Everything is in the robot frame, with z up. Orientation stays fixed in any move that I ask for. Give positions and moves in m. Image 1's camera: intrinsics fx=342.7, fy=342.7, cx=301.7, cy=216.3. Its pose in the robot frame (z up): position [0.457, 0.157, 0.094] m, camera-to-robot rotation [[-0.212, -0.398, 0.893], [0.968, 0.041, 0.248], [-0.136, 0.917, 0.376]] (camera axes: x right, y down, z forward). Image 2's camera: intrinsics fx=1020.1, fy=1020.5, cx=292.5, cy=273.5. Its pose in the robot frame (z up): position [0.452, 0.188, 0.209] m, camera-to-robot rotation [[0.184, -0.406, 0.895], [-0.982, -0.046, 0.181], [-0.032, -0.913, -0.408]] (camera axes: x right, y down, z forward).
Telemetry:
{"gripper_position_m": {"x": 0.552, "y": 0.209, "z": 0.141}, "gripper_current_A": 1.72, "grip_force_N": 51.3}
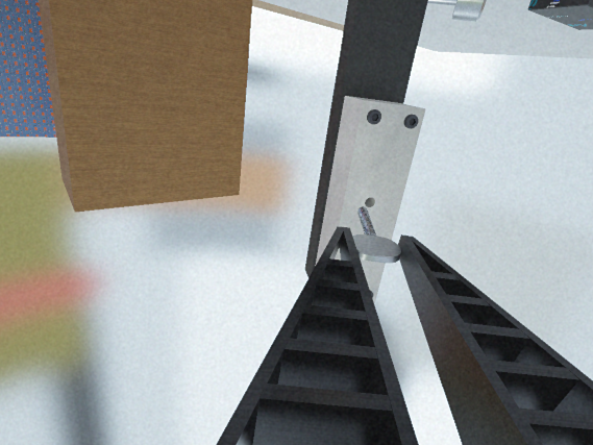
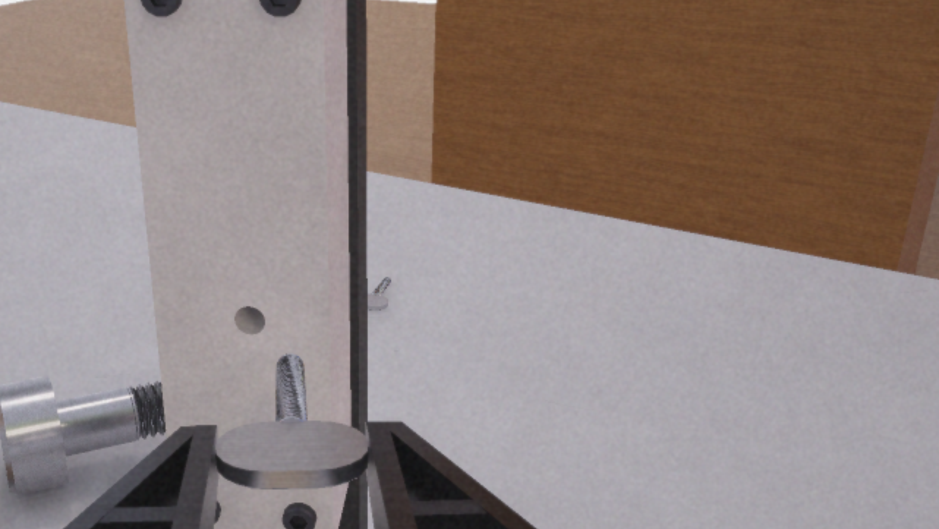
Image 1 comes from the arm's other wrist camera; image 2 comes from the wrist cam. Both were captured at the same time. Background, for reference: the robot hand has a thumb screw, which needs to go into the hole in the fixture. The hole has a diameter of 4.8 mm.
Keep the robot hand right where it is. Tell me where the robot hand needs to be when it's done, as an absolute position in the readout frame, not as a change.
{"x": 0.552, "y": 0.209, "z": 0.141}

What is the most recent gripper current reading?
1.72 A

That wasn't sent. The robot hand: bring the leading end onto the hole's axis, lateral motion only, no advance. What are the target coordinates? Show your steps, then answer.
Now at {"x": 0.552, "y": 0.209, "z": 0.141}
Move by {"x": 0.000, "y": 0.008, "z": 0.001}
x: 0.552 + 0.000 = 0.552
y: 0.209 + 0.008 = 0.217
z: 0.141 + 0.001 = 0.142
So: {"x": 0.552, "y": 0.217, "z": 0.142}
